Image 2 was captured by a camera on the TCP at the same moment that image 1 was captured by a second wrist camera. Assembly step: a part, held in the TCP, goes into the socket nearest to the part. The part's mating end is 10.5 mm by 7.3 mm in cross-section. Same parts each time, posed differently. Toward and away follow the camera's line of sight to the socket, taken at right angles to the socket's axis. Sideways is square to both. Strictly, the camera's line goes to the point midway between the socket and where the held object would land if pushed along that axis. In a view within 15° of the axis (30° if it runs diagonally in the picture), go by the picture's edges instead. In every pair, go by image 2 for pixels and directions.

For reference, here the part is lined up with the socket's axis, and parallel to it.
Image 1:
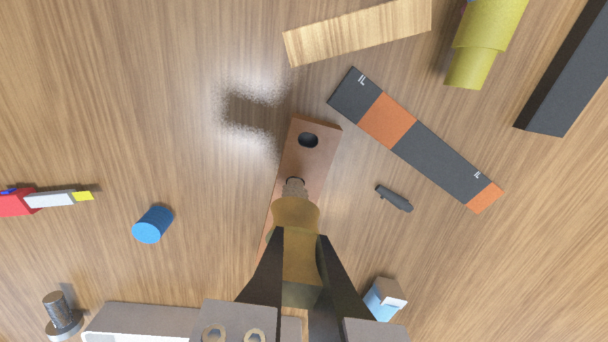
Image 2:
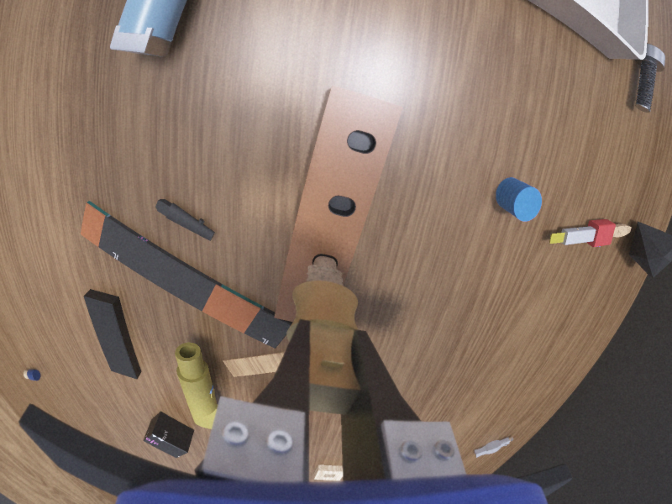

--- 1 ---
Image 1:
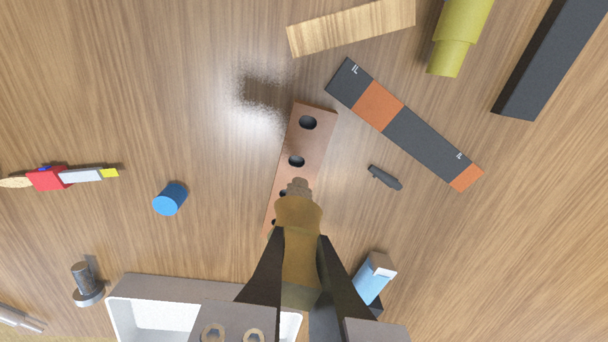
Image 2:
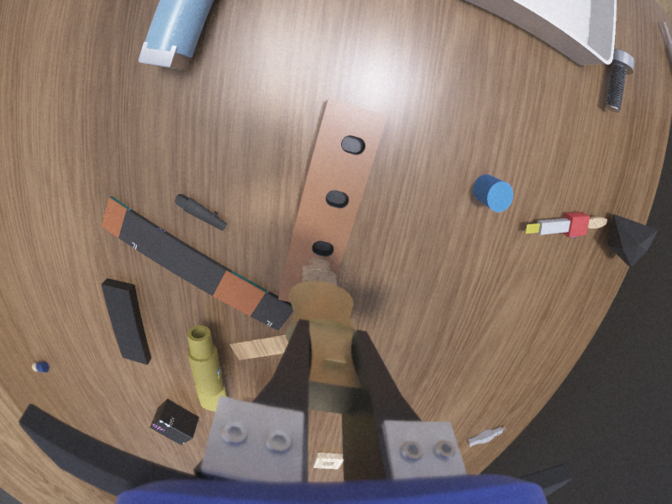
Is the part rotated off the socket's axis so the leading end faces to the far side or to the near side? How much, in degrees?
0 degrees
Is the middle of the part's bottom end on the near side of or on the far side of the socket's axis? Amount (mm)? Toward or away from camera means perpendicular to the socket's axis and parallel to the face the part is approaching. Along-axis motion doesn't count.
3 mm to the near side
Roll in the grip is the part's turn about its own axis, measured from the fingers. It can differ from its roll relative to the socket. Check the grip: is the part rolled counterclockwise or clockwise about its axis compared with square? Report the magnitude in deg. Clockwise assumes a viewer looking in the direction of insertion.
4 degrees clockwise
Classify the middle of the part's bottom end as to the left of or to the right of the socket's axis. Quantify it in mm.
2 mm left
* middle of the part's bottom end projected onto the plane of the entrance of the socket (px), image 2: x=319, y=243
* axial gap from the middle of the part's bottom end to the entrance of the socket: 24 mm

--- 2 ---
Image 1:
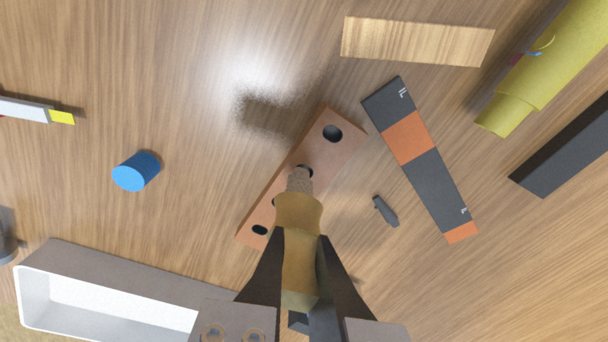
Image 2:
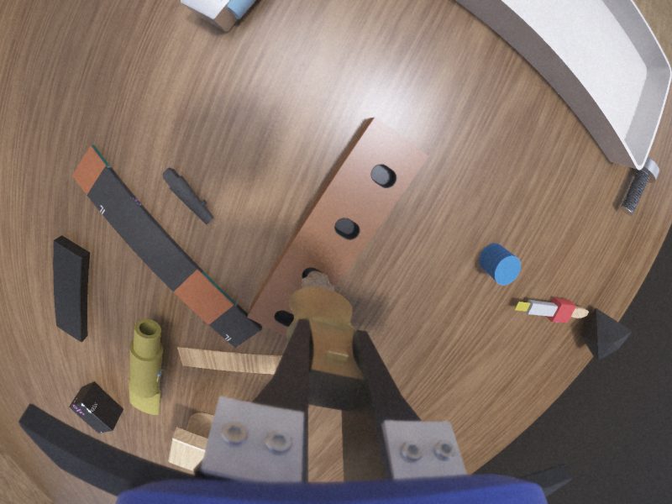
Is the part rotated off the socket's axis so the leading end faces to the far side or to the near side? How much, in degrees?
5 degrees to the far side
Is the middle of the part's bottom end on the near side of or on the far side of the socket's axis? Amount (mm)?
0 mm
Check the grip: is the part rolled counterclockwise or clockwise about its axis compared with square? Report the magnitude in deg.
5 degrees clockwise
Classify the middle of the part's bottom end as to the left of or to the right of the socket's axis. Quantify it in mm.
2 mm right
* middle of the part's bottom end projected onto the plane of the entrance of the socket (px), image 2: x=317, y=277
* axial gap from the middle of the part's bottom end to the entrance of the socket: 1 mm

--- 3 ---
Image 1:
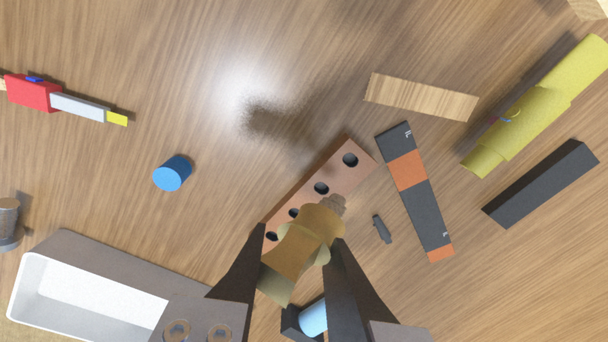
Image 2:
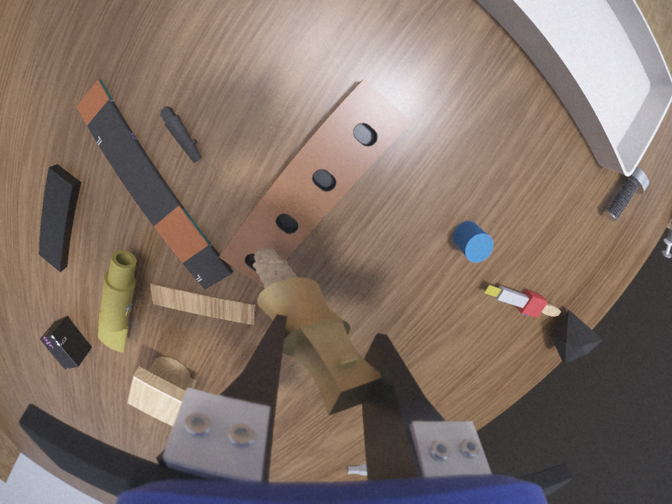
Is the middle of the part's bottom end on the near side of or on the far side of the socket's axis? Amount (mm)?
8 mm to the far side
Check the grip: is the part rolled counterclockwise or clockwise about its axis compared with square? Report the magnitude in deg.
0 degrees
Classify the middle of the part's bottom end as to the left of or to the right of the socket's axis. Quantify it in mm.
5 mm left
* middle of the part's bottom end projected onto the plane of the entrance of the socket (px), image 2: x=272, y=234
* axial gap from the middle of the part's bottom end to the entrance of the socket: 23 mm
